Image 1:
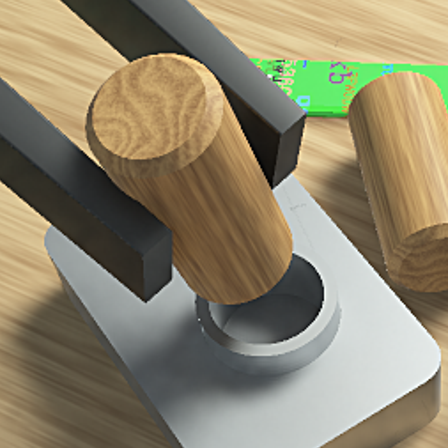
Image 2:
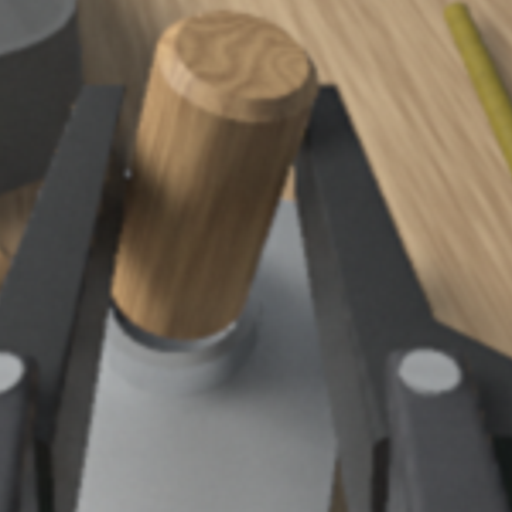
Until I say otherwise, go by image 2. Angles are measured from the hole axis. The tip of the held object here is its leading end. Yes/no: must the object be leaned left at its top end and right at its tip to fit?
yes
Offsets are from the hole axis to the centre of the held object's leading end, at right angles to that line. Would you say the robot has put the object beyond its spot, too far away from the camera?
No
